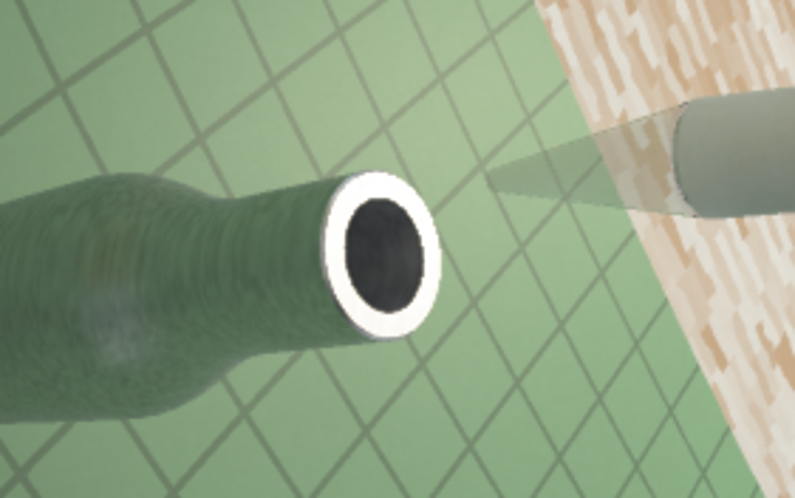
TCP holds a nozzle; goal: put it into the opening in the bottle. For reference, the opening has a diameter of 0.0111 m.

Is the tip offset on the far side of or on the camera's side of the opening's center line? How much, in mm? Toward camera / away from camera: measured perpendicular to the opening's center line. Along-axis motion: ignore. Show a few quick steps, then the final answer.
Tip at [491, 180], opening at [385, 254]
Gap along the axis ≈ 16.6 mm
Pushed straight in, it lands at [360, 205]
Its miss has a component of 16.2 px towards the camera
Scale that way ≈ 7.43 px/mm
Offset = 16.2 / 7.43 = 2.2 mm
=> Camera's side, 2.2 mm

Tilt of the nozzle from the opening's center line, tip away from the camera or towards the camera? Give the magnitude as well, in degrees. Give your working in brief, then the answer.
If it were straight, the nozzle would be seen about 50° from end-on
It's seen about 56° from end-on
Its tail end leans 56 - 50 = 6° away from the camera, so its tip points towards the camera
=> Towards, 6°

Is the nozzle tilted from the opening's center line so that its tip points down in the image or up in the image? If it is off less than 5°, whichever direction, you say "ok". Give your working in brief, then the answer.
Tip at [491, 180]
20 mm back along its center line: [699, 159]
If it were straight, that would be at [684, 145]
The difference has a component of 15.6 px down in the image
At about 12.78 px/mm, that's 15.6 / 12.78 = 1.2 mm
Its tail end leans asin(1.2 / 20) = 3° that way, so its tip points up in the image
=> ok
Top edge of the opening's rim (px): [375, 196]
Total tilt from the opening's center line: 7°
